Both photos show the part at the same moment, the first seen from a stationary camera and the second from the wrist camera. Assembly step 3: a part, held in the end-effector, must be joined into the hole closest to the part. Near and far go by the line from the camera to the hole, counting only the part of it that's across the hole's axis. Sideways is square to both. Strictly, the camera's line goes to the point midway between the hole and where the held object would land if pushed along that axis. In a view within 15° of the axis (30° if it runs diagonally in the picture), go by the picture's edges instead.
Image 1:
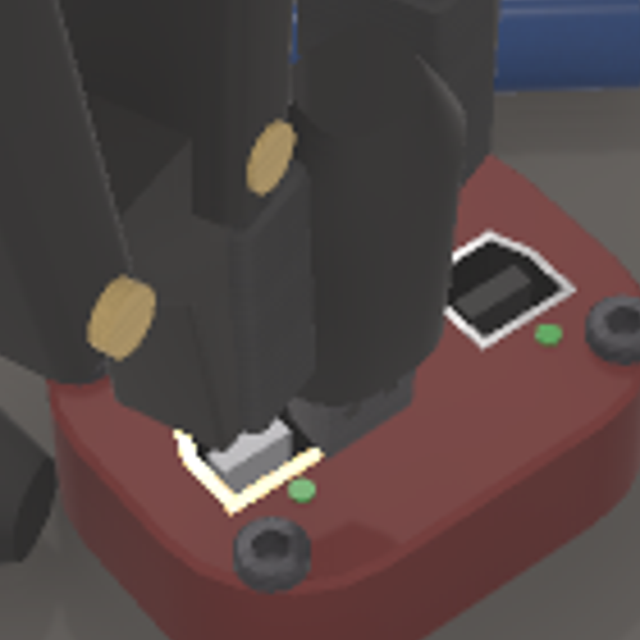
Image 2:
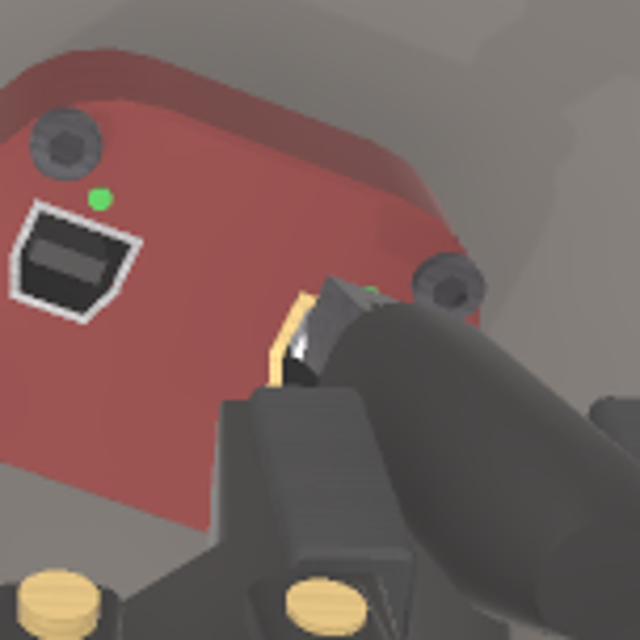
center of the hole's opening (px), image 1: [248, 436]
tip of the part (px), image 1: [339, 398]
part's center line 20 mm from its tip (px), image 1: [347, 267]
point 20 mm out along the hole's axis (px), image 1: [240, 270]
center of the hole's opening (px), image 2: [332, 362]
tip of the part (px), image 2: [351, 329]
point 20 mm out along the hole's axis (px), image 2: [378, 486]
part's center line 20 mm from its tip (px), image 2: [447, 426]
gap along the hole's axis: 9 mm
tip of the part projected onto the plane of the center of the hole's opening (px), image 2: [331, 279]
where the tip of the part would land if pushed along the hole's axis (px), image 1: [340, 471]
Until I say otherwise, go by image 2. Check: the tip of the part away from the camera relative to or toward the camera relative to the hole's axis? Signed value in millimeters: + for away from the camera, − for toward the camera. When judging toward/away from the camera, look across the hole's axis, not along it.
-8
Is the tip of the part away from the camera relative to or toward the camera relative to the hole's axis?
toward
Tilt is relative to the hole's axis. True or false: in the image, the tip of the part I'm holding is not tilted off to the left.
False
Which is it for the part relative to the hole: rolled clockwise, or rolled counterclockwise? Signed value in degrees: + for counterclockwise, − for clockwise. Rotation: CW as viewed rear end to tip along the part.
-1
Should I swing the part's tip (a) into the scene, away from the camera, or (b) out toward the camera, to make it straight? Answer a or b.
b
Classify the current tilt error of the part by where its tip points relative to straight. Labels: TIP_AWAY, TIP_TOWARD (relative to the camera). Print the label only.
TIP_AWAY
